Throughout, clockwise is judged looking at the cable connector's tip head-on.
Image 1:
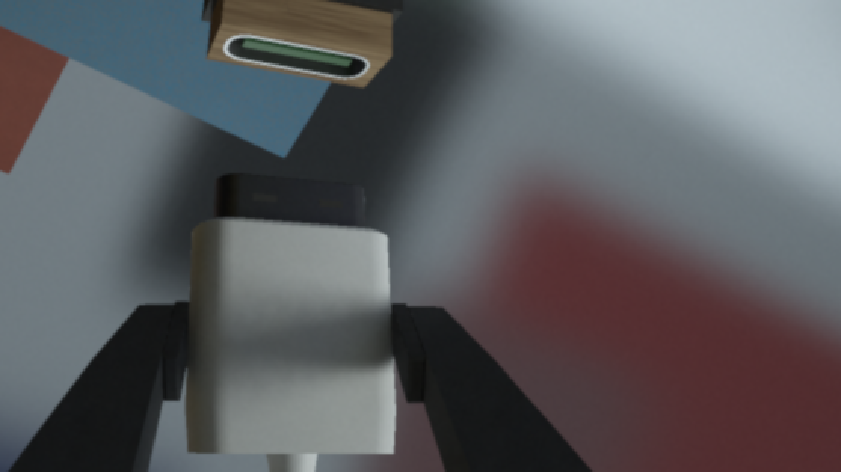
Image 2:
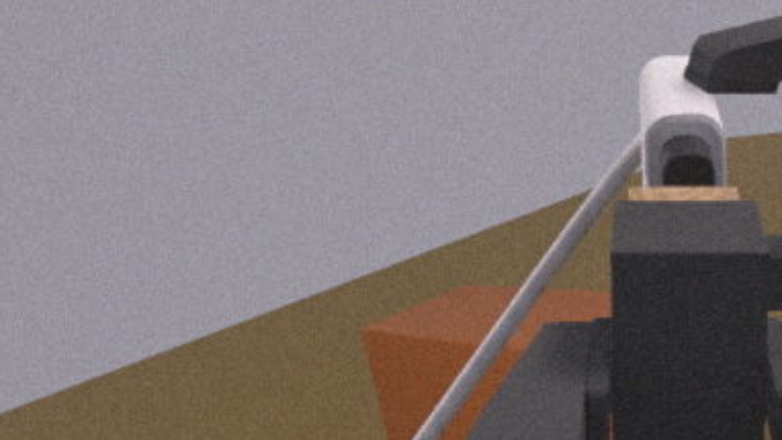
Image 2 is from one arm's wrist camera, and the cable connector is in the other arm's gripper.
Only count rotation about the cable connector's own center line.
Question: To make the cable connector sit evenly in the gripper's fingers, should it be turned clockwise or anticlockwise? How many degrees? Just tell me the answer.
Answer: clockwise, 17 deg
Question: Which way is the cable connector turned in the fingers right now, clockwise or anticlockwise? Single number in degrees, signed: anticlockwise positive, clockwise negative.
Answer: 17
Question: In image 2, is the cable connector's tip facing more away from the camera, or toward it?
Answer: toward
